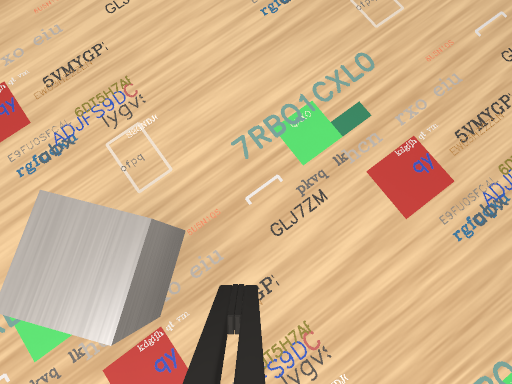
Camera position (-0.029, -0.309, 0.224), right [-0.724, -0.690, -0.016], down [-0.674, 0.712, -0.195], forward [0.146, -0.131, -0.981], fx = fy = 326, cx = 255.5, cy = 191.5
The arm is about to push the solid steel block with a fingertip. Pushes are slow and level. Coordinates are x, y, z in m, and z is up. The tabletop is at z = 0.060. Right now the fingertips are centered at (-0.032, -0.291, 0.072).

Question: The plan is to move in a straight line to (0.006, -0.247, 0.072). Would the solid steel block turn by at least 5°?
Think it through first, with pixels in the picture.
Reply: The push goes from (238, 291) to (108, 303).
In the picture, it goes mostly left.
The center of mass is at (109, 262). Projected to the push's height, it's at (122, 262).
The push's line passes below the center of mass.
Pushing left, below the center of mass, turns it clockwise.
Answer: Yes.

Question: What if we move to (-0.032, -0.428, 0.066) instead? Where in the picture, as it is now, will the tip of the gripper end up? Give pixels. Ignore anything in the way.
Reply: (423, 92)

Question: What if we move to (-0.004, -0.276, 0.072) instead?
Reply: (172, 270)

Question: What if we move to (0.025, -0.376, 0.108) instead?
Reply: (277, 37)
